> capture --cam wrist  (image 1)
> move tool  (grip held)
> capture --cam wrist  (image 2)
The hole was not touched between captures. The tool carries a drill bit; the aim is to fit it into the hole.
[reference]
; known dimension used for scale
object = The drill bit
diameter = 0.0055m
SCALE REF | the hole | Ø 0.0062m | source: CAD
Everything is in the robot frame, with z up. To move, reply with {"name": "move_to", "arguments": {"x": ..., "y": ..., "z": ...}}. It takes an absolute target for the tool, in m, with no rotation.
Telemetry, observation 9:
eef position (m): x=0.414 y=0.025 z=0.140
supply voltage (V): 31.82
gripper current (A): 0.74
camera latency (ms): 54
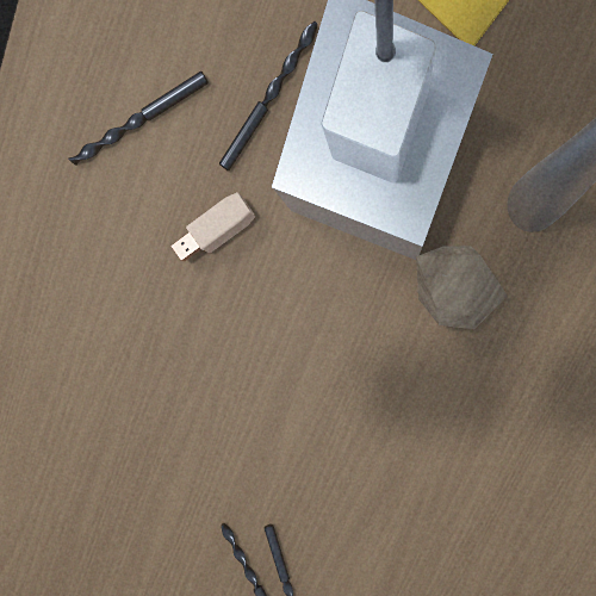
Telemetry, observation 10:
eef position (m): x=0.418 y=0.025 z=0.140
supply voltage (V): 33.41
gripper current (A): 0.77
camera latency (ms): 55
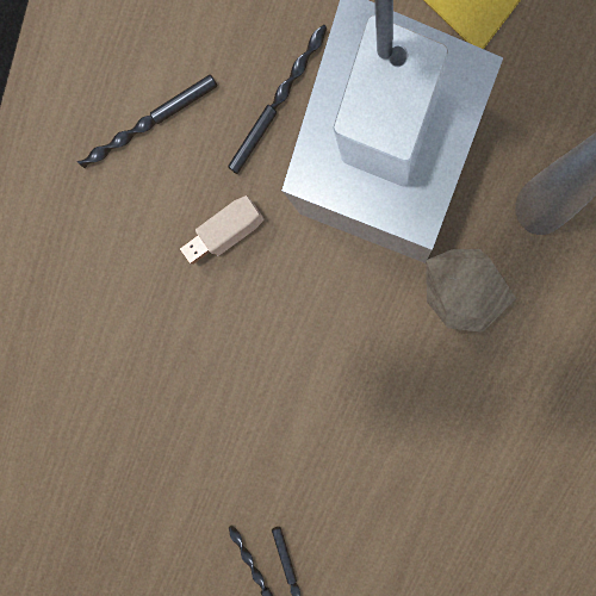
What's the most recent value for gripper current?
0.77 A
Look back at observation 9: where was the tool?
x=0.414 y=0.025 z=0.140
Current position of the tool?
x=0.418 y=0.025 z=0.140
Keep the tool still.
{"name": "move_to", "arguments": {"x": 0.418, "y": 0.025, "z": 0.140}}
